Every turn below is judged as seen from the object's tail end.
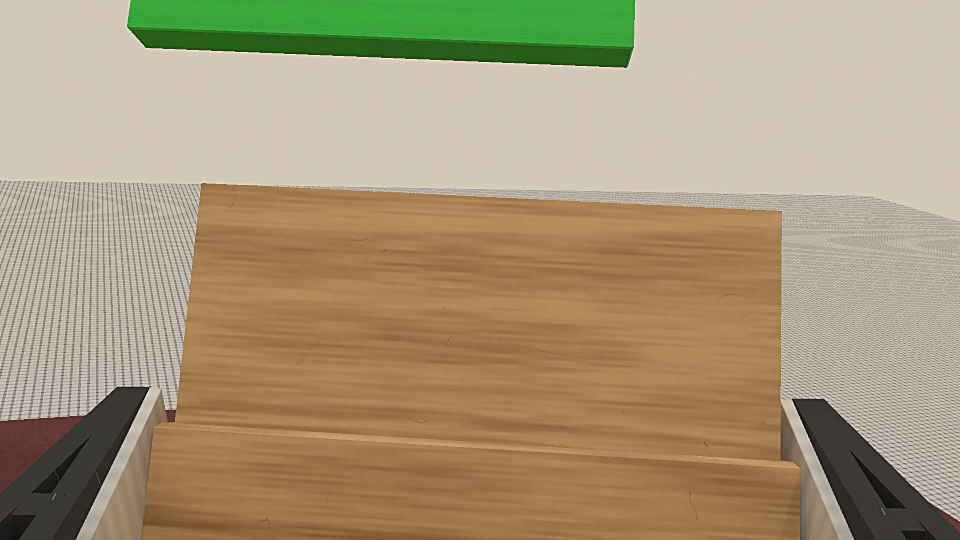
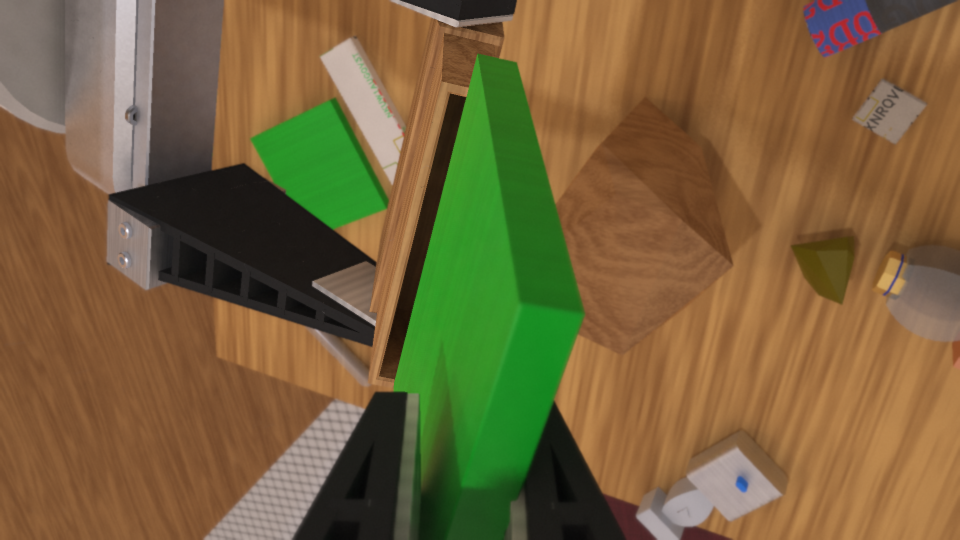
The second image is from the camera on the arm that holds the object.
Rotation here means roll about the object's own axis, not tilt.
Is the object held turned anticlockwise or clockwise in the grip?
Clockwise
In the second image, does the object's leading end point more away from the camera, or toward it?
Away
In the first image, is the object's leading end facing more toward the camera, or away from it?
Toward
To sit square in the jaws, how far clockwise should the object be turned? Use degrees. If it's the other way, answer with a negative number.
-13
